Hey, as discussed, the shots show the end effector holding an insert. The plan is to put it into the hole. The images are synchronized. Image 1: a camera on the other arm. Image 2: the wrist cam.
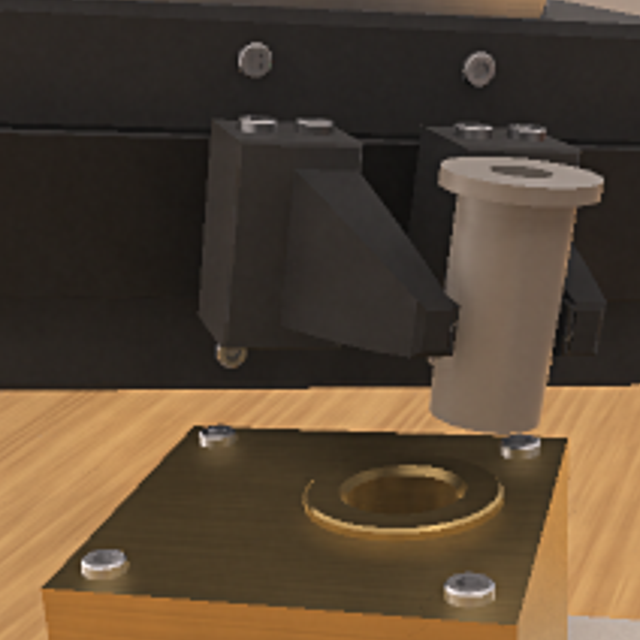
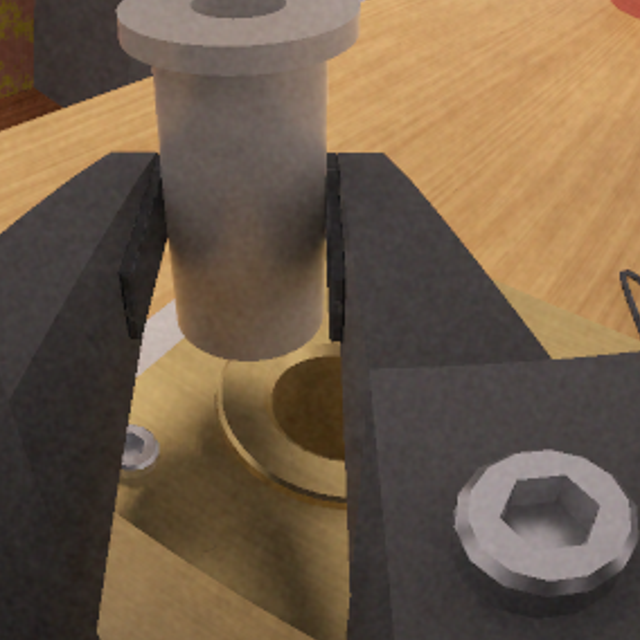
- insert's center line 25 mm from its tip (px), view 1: (516, 203)
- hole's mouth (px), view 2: (342, 399)
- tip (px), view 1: (484, 413)
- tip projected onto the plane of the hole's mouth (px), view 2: (240, 374)

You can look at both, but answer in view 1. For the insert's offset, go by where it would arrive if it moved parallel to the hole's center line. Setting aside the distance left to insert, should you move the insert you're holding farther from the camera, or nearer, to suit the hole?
Nearer
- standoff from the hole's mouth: 9 mm
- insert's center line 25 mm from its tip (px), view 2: (239, 49)

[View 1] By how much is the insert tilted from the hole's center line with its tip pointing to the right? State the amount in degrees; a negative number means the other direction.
-9

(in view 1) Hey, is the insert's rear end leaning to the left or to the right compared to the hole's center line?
right
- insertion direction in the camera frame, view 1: [0.10, 0.93, 0.36]
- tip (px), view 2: (250, 311)
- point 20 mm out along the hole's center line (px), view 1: (395, 329)
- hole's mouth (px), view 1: (402, 488)
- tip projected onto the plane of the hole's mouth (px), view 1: (485, 481)

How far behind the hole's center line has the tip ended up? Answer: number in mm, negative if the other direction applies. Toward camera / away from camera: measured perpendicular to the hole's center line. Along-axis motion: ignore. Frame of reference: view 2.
0

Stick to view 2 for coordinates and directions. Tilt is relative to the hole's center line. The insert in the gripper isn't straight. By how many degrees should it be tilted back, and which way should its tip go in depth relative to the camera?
2°, tip away from the camera

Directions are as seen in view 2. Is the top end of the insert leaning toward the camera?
No
